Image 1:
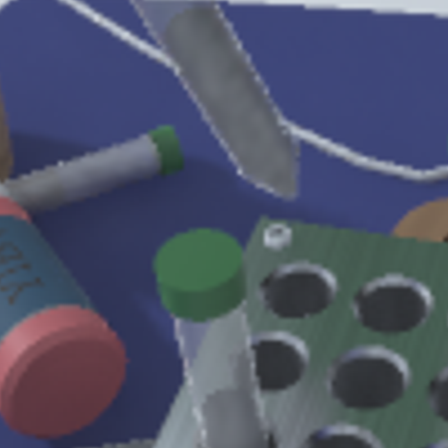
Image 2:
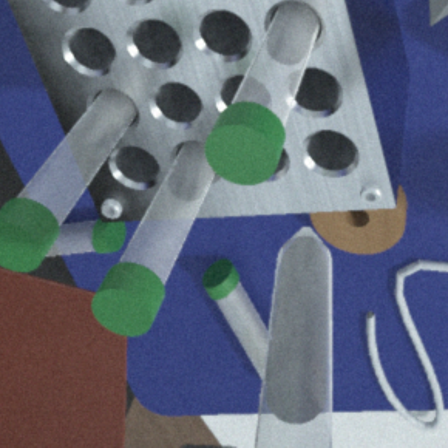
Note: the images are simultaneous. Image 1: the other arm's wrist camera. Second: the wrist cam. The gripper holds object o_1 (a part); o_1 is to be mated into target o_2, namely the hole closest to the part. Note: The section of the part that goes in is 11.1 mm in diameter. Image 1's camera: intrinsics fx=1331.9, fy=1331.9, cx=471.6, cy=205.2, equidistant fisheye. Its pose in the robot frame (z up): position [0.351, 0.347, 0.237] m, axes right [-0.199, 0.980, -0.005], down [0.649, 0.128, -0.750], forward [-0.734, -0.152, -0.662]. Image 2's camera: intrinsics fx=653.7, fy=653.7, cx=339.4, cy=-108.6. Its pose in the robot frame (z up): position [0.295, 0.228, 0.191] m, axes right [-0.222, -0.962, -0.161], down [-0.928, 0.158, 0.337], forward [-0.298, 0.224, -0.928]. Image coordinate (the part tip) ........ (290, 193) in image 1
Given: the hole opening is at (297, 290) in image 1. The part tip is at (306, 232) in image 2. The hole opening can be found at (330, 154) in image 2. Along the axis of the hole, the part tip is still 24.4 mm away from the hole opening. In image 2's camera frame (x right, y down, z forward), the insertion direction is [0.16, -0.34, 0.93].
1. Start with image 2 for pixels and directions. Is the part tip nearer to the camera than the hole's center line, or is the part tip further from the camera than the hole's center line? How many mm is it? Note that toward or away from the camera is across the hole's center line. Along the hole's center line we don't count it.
further, 0.4 mm

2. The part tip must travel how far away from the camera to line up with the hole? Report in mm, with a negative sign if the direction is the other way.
-0.4

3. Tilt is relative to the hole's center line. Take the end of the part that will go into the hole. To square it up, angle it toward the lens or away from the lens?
Toward the lens

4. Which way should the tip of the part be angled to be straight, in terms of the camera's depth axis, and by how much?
Toward the camera, 17°

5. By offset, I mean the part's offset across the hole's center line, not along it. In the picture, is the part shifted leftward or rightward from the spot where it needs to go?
It's shifted leftward.

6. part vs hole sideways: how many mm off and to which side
1.0 mm, left

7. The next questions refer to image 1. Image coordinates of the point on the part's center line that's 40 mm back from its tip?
(197, 38)

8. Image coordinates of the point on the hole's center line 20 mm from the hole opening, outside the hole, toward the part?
(287, 211)

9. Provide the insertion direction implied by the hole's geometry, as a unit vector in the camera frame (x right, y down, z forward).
[0.00, 0.75, 0.66]

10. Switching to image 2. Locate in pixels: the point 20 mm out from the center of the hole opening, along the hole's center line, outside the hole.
(314, 216)

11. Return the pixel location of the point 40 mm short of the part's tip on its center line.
(297, 382)

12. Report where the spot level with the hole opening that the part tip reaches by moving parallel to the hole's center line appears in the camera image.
(326, 154)

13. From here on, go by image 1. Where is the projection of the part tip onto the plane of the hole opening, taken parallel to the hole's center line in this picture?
(303, 291)
